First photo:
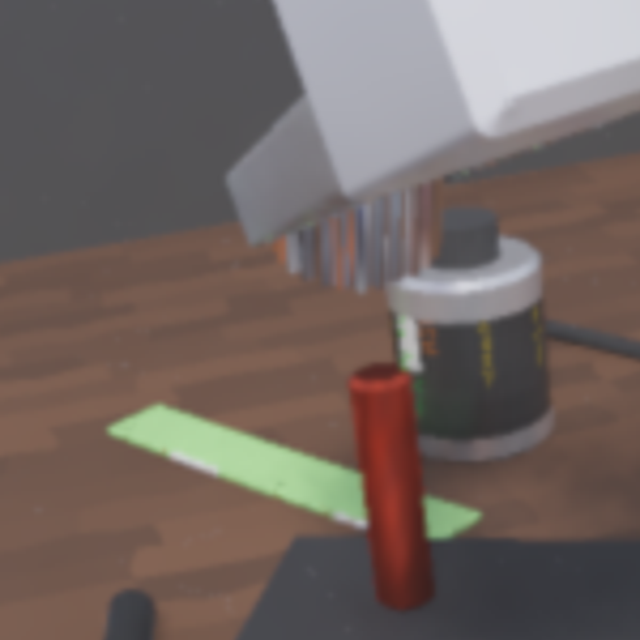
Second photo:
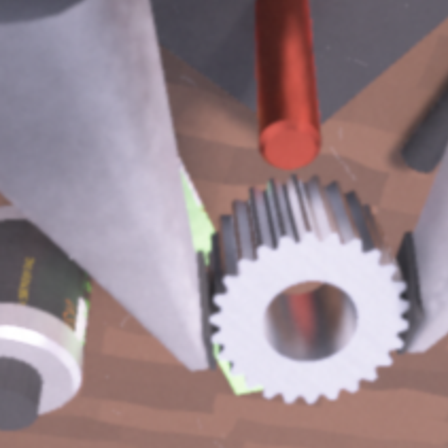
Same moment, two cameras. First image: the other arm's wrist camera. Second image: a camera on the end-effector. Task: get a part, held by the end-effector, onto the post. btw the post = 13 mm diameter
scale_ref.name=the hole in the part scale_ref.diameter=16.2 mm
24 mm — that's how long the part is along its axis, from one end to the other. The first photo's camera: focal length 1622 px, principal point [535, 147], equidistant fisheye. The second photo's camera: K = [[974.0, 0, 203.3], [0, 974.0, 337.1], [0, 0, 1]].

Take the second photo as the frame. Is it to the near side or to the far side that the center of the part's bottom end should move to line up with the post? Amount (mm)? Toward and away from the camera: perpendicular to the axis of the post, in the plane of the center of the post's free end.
3 mm to the near side
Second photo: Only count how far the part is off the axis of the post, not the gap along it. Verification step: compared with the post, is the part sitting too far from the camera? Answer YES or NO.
YES
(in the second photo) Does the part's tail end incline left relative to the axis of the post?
no
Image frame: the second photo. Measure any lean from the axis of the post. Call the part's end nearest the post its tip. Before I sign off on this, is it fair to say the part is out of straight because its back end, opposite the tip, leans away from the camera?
No
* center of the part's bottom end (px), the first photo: [357, 240]
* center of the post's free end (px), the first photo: [378, 372]
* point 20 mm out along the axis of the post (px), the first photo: [367, 280]
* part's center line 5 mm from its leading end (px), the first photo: [357, 220]
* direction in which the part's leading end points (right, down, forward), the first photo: [-0.06, 0.85, 0.53]
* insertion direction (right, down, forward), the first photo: [0.07, 0.96, 0.26]
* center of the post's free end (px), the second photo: [290, 149]
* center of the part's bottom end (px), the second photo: [295, 257]
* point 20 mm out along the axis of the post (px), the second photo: [294, 217]
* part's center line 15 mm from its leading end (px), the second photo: [304, 296]
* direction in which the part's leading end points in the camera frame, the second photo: [-0.03, -0.53, 0.84]
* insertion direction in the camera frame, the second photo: [0.02, -0.77, 0.63]
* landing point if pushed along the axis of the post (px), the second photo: [289, 160]
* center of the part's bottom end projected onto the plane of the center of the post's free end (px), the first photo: [371, 367]
